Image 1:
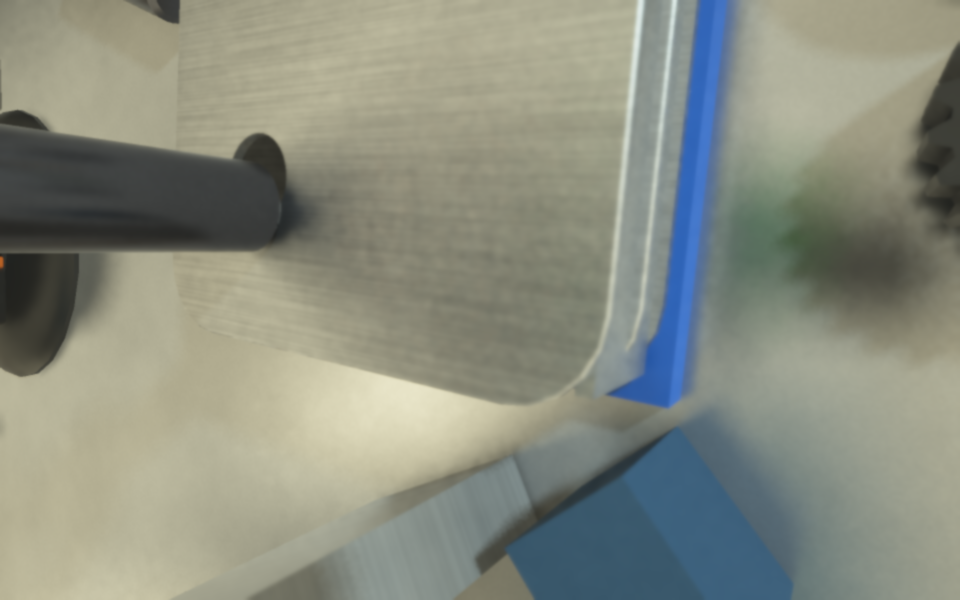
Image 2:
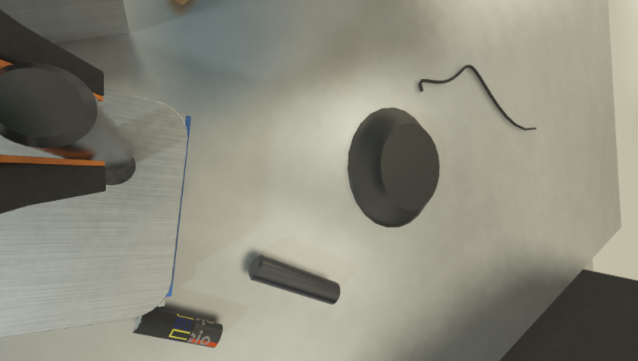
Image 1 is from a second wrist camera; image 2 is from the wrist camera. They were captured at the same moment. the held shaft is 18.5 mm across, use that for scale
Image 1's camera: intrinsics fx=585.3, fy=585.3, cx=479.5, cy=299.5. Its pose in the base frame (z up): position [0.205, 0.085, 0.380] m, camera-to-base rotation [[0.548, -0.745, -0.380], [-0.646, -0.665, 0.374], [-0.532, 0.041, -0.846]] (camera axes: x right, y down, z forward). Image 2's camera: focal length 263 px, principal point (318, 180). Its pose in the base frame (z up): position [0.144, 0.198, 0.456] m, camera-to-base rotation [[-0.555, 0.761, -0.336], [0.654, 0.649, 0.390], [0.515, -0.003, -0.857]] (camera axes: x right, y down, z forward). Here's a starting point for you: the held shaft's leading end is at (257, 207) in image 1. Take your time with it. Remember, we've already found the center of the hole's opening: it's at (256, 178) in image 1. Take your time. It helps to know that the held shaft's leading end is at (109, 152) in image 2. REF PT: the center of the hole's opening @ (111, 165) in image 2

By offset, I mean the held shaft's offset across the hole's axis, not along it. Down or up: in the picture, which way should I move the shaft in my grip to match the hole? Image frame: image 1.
up
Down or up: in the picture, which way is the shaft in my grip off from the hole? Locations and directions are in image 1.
down
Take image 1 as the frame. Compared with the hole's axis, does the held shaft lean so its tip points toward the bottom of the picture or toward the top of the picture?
Up
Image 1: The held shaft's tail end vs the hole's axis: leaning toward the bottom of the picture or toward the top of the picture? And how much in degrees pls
Down, 2°
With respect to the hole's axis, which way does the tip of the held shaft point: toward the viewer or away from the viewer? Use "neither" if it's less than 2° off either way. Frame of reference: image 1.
neither
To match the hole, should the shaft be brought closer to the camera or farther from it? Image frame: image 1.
Farther
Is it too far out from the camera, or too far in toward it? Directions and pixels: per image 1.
Too far in toward the camera, 2 mm.
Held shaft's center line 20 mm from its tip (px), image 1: (164, 200)
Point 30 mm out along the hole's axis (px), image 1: (102, 153)
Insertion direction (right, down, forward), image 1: [0.53, -0.04, 0.85]
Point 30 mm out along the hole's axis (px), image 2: (98, 161)
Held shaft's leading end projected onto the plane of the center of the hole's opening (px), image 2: (110, 152)
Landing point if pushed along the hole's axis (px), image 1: (259, 207)
